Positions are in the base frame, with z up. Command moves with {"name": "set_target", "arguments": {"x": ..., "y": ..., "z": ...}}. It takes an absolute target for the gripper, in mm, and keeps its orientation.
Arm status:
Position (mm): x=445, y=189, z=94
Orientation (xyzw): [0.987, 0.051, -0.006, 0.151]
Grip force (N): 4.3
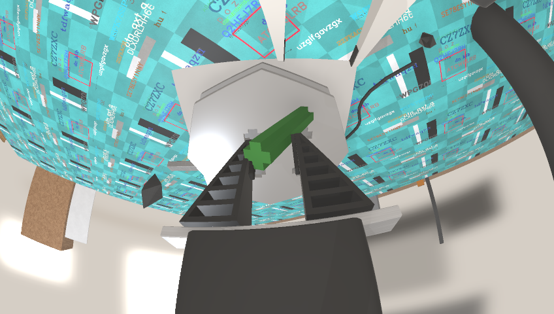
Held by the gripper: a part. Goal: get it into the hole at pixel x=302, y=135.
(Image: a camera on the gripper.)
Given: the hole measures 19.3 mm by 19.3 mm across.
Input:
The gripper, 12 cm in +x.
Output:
{"name": "set_target", "arguments": {"x": 565, "y": 189, "z": 94}}
